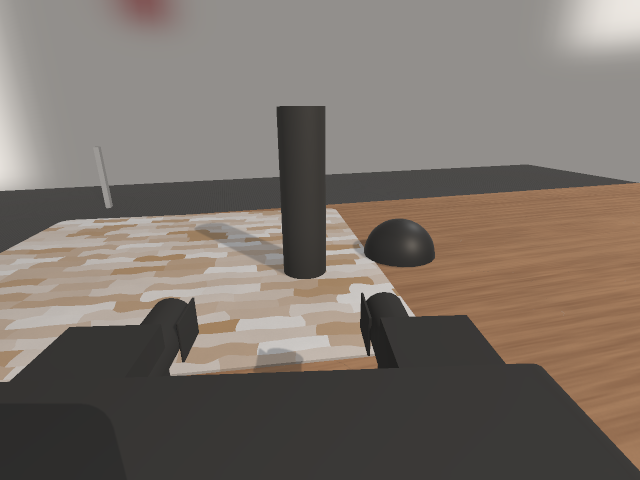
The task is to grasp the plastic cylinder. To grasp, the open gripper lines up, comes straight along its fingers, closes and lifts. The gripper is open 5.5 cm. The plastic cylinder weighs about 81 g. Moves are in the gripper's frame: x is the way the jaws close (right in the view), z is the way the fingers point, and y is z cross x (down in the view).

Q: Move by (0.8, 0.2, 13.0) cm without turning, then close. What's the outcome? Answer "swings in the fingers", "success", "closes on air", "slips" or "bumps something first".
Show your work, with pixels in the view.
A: Open fingertips: (262, 216) and (343, 214)
Their height above the table: 4.5 cm
Way in: clear.
The fingers overlap it by 0.5 cm from their tips.
They meet a corner or a slope.
That's too steep for friction to hold.
Answer: slips
